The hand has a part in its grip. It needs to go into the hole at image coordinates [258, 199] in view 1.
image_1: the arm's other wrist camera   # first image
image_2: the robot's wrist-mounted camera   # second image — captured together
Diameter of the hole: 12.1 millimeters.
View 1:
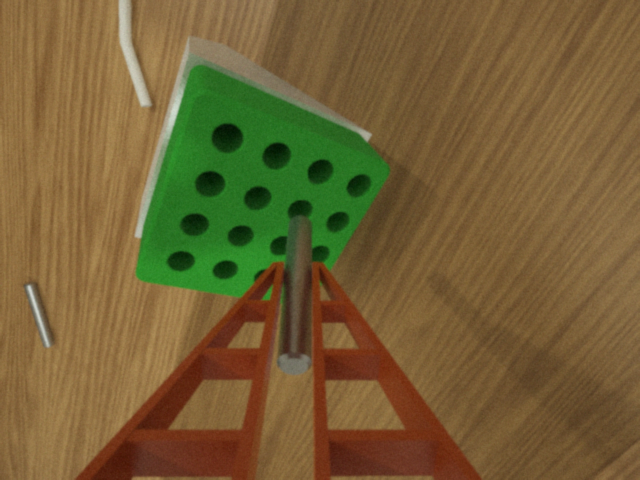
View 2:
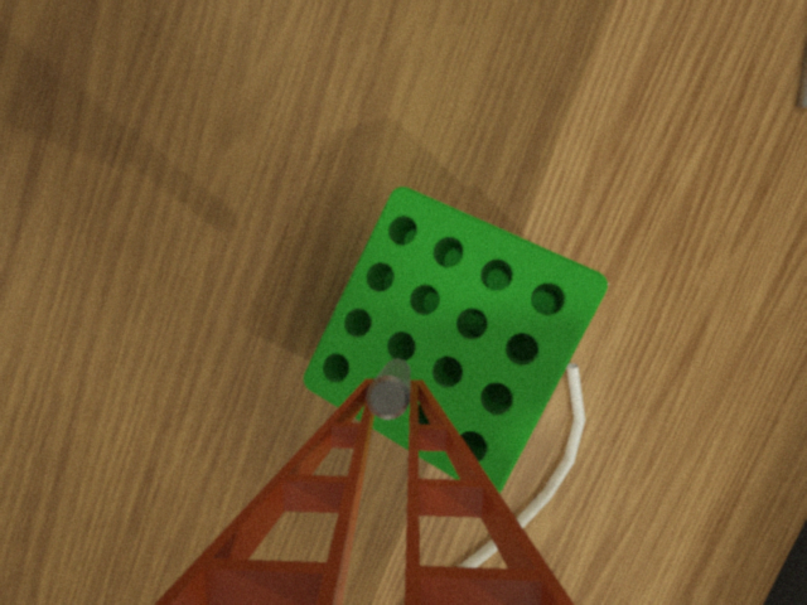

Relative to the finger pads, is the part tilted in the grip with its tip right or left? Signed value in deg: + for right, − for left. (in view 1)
0
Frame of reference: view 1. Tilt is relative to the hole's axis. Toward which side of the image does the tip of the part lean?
Right
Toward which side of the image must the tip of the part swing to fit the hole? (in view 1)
Left
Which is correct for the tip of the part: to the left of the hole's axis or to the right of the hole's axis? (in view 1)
Right
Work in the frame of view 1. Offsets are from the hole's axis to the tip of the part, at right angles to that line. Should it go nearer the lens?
Yes
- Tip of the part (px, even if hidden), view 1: (300, 223)
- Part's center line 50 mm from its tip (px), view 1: (296, 320)
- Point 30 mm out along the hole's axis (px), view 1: (269, 239)
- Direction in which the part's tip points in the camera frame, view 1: [-0.02, -0.61, 0.79]
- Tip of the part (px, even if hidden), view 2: (397, 372)
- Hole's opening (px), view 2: (446, 371)
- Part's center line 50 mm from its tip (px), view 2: (391, 389)
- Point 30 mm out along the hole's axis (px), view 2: (430, 379)
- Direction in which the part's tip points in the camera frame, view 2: [0.02, 0.06, 1.00]
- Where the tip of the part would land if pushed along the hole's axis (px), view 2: (412, 367)
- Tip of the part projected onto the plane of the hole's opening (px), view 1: (289, 197)
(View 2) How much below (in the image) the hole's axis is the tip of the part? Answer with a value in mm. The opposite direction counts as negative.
-1.3
